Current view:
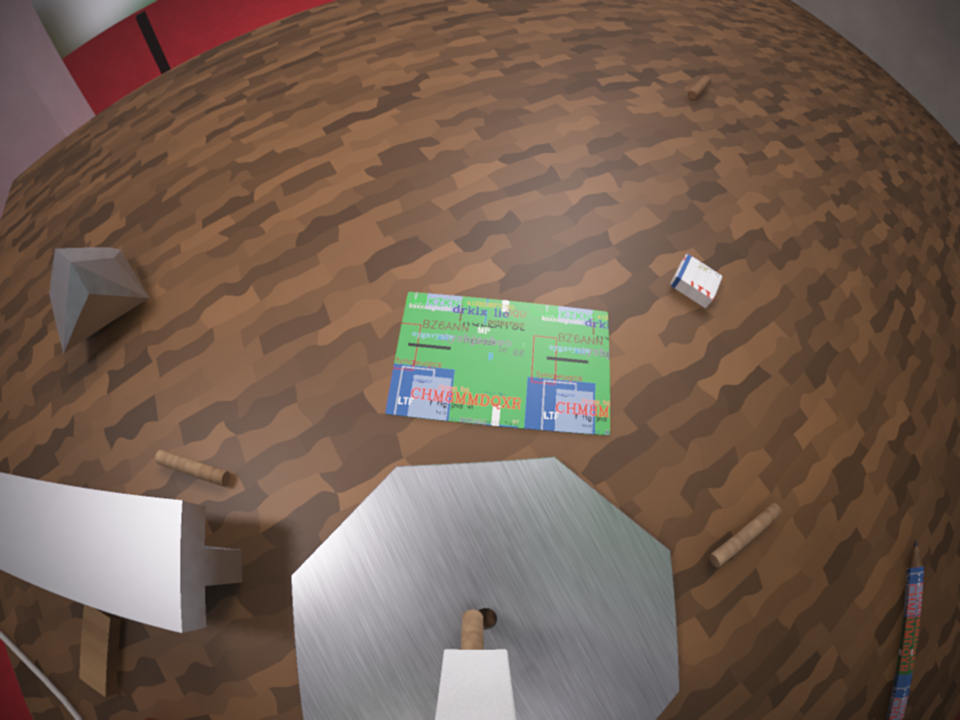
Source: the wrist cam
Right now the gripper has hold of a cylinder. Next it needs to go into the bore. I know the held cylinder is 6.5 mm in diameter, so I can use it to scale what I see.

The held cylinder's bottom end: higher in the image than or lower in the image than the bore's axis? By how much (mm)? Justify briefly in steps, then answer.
Tip at (472, 618), bore at (485, 618)
Gap along the axis ≈ 8.2 mm
Pushed straight in, it lands at (472, 613)
Its miss has a component of 5.0 px up in the image
Scale that way ≈ 2.82 px/mm
Offset = 5.0 / 2.82 = 1.8 mm
Answer: 1.8 mm higher
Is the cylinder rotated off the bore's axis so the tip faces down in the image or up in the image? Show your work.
Tip at (472, 618)
10 mm back along its center line: (472, 635)
If it were straight, that would be at (472, 623)
The difference has a component of 12.0 px down in the image
At about 3.16 px/mm, that's 12.0 / 3.16 = 3.8 mm
Its tail end leans asin(3.8 / 10) = 22° that way, so its tip points up in the image
Answer: up
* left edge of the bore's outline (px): (473, 618)
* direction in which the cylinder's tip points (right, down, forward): [-0.01, 0.02, 1.00]
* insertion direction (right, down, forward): [-0.02, 0.40, 0.92]
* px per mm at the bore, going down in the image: 2.8
